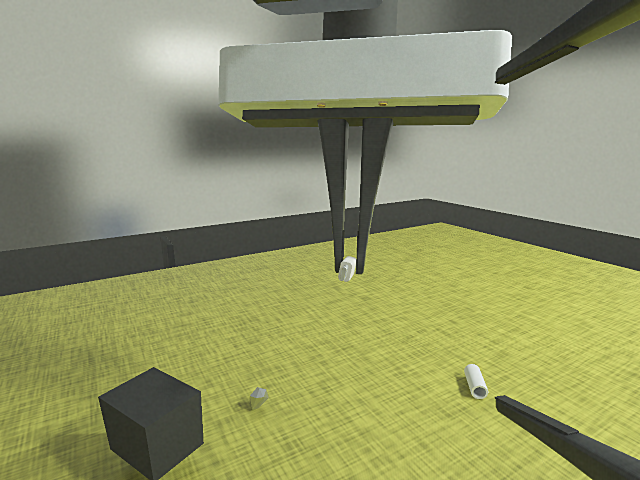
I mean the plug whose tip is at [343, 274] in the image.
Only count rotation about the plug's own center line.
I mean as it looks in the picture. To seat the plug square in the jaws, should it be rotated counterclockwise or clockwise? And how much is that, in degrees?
Counterclockwise, 11°
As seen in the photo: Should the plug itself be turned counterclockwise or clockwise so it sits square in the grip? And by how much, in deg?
Counterclockwise, 11°
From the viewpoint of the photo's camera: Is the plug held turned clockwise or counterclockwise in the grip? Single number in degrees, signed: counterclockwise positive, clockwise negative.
-11
